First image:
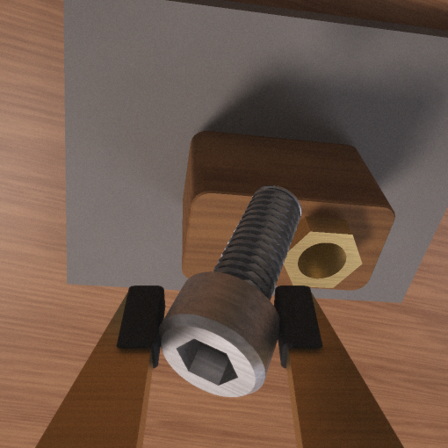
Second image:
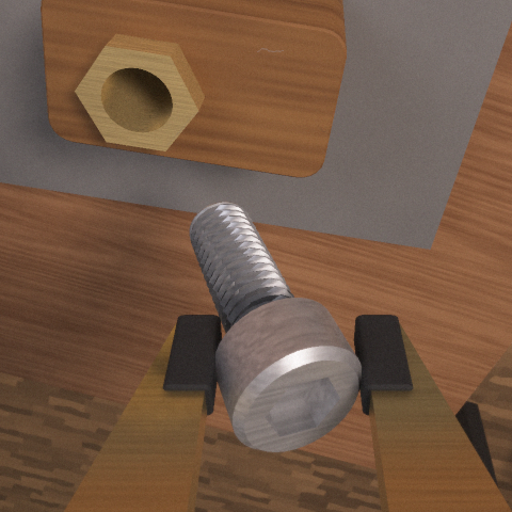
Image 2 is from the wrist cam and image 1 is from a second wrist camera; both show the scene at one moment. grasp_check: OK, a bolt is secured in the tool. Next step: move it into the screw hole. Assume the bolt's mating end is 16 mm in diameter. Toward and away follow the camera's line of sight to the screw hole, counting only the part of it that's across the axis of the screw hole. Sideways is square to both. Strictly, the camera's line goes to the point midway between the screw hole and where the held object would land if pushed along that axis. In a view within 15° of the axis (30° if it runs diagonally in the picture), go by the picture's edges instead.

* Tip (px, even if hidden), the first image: (277, 205)
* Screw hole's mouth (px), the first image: (322, 261)
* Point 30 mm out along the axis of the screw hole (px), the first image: (347, 335)
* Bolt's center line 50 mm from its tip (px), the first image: (215, 343)
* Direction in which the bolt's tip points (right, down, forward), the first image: [0.37, -0.48, 0.80]
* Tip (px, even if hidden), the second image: (218, 226)
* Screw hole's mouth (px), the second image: (136, 101)
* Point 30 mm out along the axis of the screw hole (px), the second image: (91, 170)
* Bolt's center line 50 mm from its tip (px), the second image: (293, 385)
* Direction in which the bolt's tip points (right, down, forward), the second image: [-0.37, -0.43, 0.82]
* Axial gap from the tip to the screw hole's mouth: 0.0070 m
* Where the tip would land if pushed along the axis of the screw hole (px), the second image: (223, 209)
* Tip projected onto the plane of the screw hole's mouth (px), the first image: (273, 191)

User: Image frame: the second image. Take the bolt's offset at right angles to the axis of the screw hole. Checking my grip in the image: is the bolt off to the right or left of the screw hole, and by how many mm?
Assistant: Right, 30.0 mm

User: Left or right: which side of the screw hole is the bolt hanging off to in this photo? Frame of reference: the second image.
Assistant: right

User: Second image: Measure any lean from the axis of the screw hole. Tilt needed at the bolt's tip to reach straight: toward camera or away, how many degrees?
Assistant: Toward, 12°

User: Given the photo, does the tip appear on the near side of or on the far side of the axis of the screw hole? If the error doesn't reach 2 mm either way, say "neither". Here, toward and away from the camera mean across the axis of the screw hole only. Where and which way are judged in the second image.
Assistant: Far side

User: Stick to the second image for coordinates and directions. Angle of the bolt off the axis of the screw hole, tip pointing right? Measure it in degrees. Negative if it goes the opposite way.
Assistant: -22
